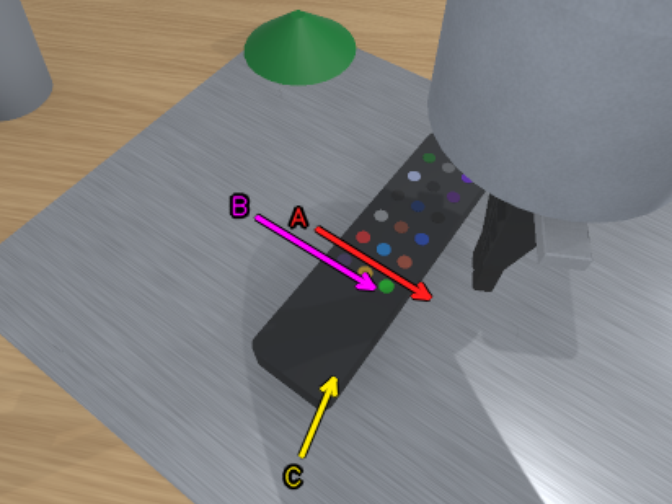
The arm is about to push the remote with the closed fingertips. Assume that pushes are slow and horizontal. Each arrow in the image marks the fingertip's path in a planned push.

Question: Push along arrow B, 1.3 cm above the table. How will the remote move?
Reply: It slides, and turns counterclockwise by about 20° (seen from above).
